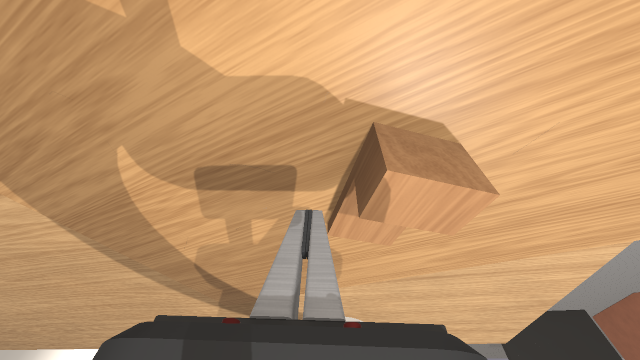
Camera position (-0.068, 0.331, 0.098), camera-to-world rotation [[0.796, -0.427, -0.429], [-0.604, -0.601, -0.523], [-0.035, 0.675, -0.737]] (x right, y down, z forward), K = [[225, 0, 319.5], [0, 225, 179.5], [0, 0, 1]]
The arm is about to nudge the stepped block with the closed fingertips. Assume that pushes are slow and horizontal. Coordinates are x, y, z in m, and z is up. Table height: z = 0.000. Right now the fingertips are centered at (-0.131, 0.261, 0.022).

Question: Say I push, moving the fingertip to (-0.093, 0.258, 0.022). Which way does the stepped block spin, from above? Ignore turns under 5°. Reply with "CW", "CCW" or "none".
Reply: CW

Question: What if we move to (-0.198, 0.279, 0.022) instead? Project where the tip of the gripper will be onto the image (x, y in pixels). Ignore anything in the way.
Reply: (206, 237)

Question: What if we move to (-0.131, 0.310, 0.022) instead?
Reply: (236, 153)
